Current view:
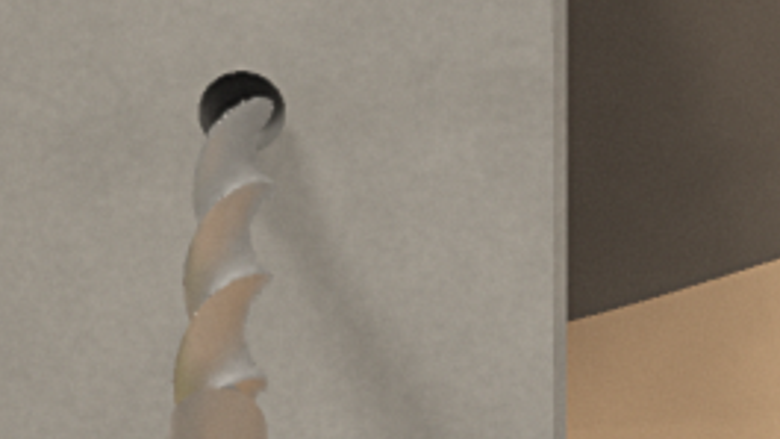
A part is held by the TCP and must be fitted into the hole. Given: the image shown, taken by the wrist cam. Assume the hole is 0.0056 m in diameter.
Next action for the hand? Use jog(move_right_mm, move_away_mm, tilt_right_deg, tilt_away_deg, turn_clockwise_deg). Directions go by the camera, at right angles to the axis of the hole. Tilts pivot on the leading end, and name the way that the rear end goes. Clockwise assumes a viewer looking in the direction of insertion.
jog(0.1, -0.1, 0, 0, 0)
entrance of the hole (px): (241, 112)
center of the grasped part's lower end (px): (239, 124)
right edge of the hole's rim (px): (285, 115)
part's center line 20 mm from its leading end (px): (230, 255)
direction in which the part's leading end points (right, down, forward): [0.04, -0.55, 0.84]
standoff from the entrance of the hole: 2 mm
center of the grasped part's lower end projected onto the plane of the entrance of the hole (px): (240, 113)
